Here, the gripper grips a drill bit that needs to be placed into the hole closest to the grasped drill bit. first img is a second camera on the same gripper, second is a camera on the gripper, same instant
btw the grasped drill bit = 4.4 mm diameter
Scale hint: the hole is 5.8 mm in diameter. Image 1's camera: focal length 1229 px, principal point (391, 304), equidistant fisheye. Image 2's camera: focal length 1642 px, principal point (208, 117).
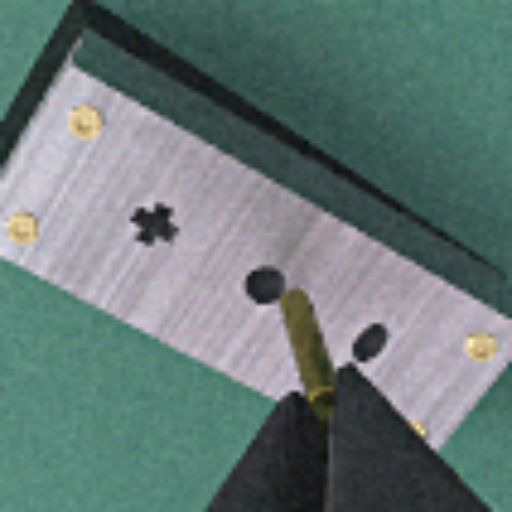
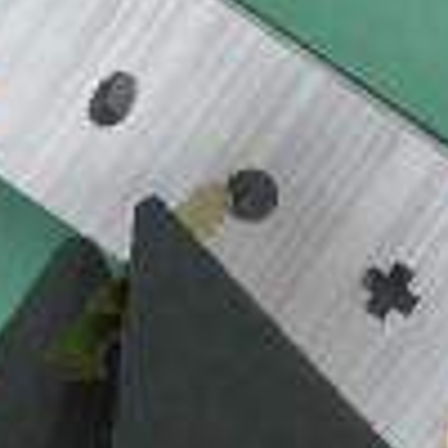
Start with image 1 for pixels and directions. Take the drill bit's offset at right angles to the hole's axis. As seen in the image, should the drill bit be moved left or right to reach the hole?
Left
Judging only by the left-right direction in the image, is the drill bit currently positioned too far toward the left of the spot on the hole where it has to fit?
No
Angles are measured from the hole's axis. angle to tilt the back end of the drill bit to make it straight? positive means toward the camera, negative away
-2°
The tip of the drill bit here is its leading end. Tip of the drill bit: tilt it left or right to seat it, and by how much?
Right by 4°
